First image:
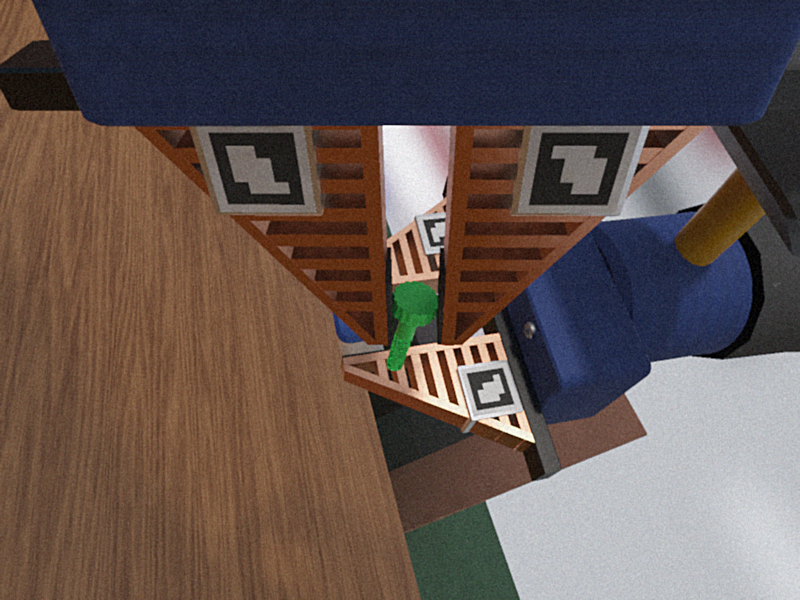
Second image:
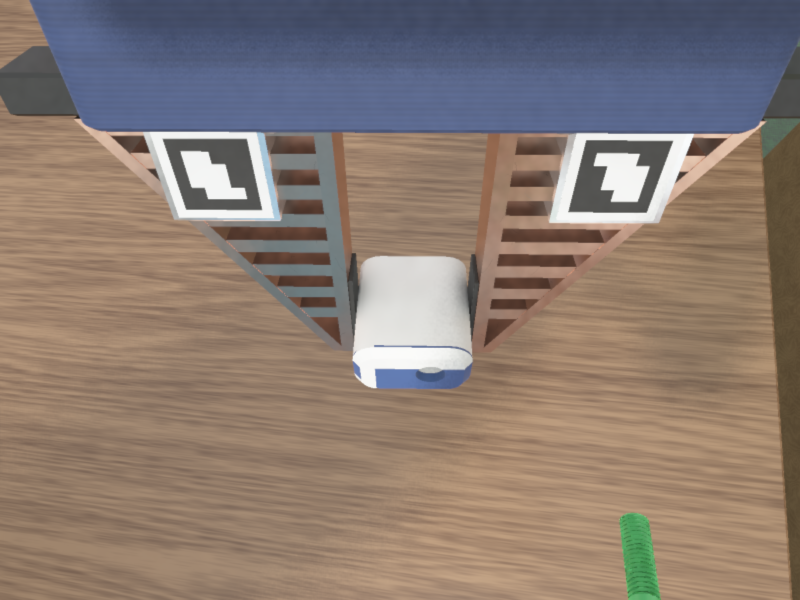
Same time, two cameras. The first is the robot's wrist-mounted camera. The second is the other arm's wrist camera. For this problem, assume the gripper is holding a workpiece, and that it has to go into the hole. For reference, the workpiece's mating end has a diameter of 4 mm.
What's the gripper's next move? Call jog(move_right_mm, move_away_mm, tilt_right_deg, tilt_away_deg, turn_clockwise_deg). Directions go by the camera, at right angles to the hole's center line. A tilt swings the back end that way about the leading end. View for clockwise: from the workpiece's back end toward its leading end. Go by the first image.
jog(-7.9, 28.0, -15, -13, 0)

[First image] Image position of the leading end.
(394, 364)

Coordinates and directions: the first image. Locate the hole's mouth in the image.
(356, 316)

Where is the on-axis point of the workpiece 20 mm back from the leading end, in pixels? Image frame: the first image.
(413, 307)

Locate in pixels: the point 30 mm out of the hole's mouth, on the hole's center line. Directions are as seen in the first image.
(345, 262)

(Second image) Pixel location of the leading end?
(633, 520)

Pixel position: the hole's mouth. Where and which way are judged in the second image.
(430, 374)

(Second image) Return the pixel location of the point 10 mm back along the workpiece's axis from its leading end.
(643, 590)

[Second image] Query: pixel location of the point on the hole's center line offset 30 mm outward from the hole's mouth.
(433, 549)

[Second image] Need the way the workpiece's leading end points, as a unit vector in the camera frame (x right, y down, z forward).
[0.22, -0.58, 0.79]

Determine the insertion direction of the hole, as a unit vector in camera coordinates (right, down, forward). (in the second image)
[0.02, -0.79, 0.62]

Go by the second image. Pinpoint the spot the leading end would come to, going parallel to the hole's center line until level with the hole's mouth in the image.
(595, 357)

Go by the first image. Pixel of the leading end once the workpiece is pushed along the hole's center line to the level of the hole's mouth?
(396, 401)
